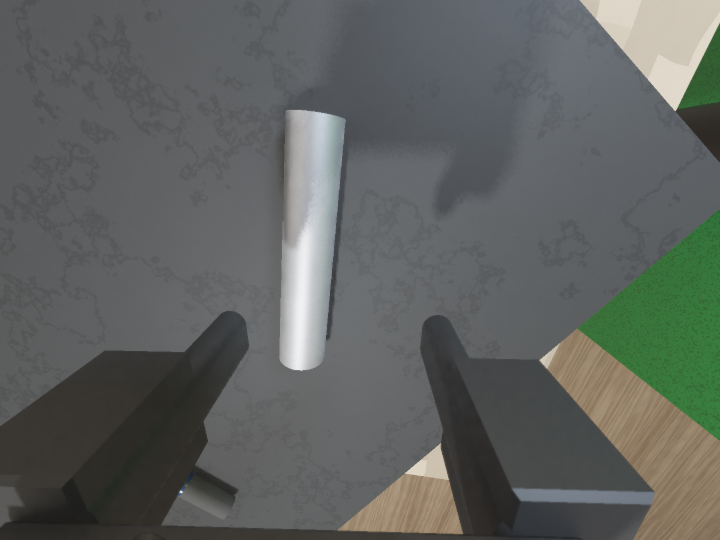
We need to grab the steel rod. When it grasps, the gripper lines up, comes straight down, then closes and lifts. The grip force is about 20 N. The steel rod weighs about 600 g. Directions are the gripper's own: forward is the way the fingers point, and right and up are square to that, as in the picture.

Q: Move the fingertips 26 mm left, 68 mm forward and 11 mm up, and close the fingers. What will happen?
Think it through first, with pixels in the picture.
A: Open fingertips: [245, 249] and [354, 251]
Their height above the table: 7 mm
Way in: clear.
The fingers overlap it by 20 mm from their tips.
Width at the pads: 27 mm
Once gripped, the pads press on it about 5° from head-on.
Weight: about 600 g
Center of mass: [308, 252], 0 mm horizontally from the middle of where it's gripped
The pads can hold that.
Answer: It's held firmly, and lifts cleanly.

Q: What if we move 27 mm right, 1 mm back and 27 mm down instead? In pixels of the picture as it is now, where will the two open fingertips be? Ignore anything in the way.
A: [326, 397] and [487, 401]

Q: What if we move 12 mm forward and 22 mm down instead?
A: [265, 363] and [411, 366]
